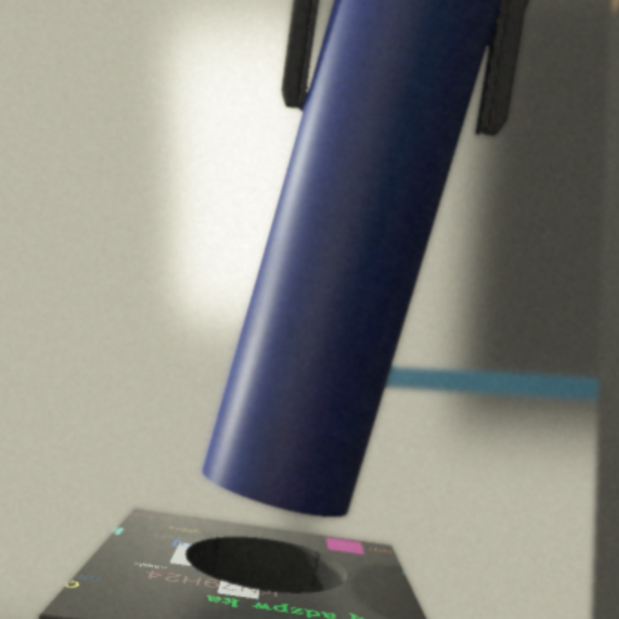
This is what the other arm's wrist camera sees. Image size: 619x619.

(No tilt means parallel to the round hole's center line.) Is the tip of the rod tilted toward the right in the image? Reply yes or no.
no

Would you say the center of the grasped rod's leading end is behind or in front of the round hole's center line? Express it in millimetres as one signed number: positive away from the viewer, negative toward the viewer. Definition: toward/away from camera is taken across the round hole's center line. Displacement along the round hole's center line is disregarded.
5

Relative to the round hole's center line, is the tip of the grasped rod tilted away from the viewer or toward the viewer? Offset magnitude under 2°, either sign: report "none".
none

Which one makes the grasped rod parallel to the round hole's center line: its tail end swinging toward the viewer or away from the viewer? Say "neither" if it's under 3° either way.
neither
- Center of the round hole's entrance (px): (266, 562)
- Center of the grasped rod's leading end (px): (275, 490)
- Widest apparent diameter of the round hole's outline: 164 px
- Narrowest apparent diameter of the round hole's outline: 52 px
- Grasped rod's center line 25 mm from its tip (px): (317, 341)
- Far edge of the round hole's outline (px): (269, 539)
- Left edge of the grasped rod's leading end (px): (202, 469)
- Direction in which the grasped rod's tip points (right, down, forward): [-0.27, 0.96, 0.07]
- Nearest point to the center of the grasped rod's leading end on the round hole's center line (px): (275, 497)
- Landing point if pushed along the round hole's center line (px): (266, 551)
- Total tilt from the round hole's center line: 8°
